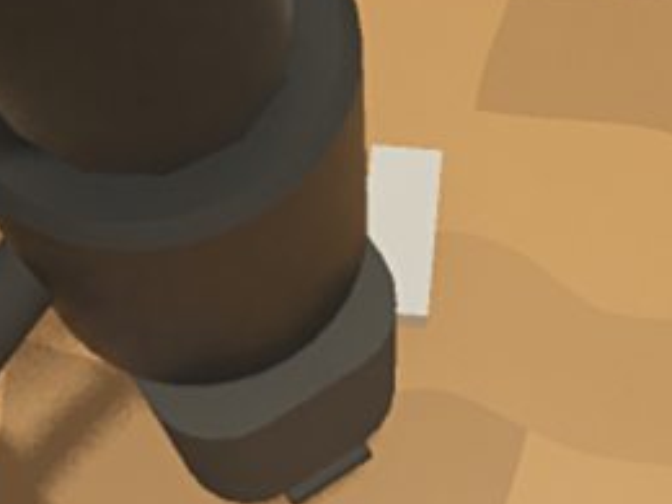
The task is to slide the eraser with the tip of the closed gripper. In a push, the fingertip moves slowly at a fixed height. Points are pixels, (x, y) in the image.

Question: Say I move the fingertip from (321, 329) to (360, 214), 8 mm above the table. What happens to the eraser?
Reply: It slides along with almost no turn.
